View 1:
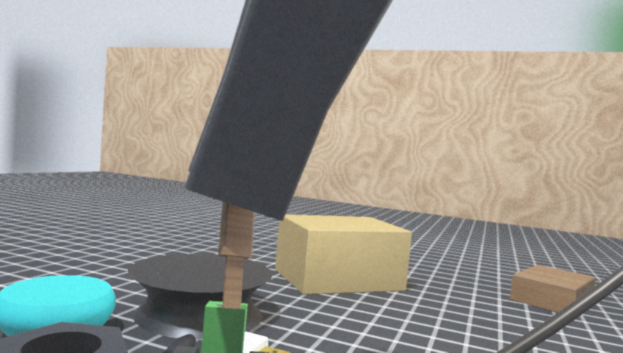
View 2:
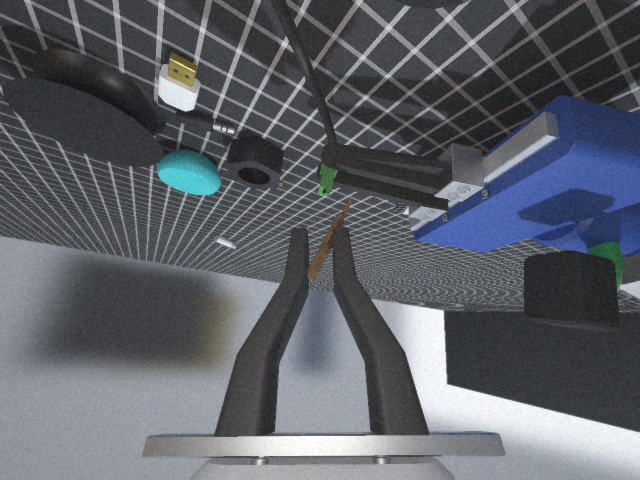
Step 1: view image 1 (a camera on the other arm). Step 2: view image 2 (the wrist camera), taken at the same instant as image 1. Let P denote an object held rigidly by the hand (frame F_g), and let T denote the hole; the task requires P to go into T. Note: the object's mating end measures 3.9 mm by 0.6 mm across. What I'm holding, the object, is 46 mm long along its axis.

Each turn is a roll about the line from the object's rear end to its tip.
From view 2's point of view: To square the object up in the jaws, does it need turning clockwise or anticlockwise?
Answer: Clockwise

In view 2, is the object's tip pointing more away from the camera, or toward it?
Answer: Away

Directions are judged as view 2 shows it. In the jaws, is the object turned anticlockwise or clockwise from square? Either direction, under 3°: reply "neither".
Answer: Anticlockwise
